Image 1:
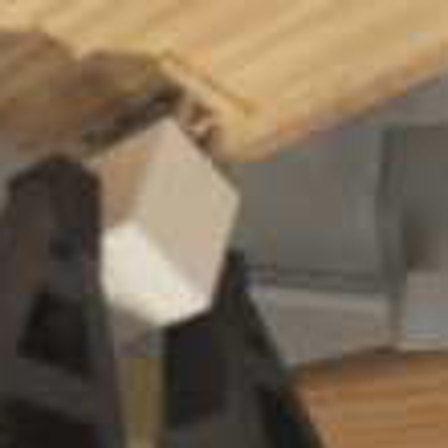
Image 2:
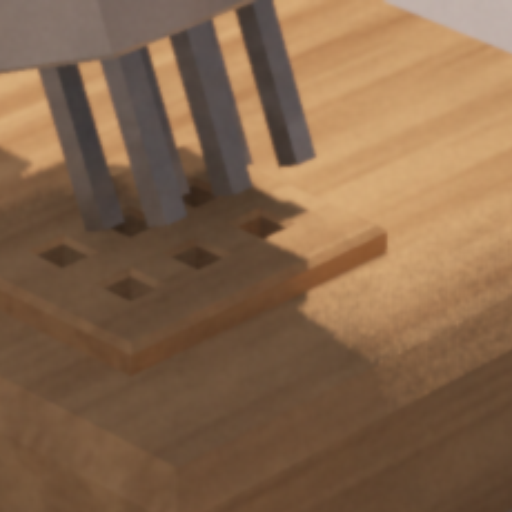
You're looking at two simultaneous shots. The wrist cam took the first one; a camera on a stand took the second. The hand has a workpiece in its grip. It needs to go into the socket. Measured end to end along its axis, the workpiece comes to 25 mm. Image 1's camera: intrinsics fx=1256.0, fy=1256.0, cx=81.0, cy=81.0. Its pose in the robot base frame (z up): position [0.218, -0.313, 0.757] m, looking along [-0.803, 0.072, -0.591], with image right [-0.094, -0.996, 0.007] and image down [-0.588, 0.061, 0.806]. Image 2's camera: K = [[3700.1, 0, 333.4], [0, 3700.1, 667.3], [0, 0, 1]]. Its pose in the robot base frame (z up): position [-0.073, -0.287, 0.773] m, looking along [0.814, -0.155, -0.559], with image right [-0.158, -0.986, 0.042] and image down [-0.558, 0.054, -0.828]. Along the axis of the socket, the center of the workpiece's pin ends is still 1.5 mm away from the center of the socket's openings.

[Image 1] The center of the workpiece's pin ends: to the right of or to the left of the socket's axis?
Right

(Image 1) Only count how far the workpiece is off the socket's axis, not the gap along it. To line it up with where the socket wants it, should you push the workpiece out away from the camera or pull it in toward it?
Push out

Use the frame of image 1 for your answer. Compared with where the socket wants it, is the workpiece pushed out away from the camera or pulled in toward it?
Pulled in

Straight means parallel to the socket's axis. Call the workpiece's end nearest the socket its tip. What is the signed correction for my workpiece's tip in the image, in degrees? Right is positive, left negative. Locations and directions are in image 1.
-15°

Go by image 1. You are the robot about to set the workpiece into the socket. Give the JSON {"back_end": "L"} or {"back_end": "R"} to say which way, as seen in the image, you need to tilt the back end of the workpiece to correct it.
{"back_end": "R"}

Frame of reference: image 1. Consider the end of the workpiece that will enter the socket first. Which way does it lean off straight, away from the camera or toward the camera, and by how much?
Away from the camera, 19°

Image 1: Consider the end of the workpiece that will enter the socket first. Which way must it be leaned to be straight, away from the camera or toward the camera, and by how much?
Toward the camera, 19°

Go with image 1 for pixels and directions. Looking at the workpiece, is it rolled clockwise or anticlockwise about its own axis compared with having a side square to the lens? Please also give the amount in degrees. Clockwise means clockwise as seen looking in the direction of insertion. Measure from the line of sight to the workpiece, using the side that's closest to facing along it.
Clockwise, 34°

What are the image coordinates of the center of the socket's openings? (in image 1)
(143, 130)

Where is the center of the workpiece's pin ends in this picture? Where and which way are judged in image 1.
(164, 130)

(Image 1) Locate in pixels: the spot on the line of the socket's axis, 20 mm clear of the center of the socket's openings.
(150, 296)

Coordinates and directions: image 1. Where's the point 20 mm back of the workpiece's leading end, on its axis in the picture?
(116, 256)

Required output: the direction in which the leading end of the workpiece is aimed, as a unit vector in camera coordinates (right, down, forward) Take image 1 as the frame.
[0.28, -0.57, 0.78]

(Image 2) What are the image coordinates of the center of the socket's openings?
(163, 237)

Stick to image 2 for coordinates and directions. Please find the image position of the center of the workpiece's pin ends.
(202, 194)

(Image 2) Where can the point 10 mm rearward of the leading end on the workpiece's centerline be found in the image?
(150, 15)

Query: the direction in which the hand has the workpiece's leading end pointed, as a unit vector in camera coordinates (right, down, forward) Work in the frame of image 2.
[0.26, 0.92, 0.29]

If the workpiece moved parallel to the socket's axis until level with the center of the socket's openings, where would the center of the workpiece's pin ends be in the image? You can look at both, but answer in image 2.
(201, 219)

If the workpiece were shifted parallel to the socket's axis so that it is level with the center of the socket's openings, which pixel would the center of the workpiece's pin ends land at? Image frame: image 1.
(164, 118)

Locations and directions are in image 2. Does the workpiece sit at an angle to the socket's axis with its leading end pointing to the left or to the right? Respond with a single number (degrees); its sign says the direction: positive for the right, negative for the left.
+17

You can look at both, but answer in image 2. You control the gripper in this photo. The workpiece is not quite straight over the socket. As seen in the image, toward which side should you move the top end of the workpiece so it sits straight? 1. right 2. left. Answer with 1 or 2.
1
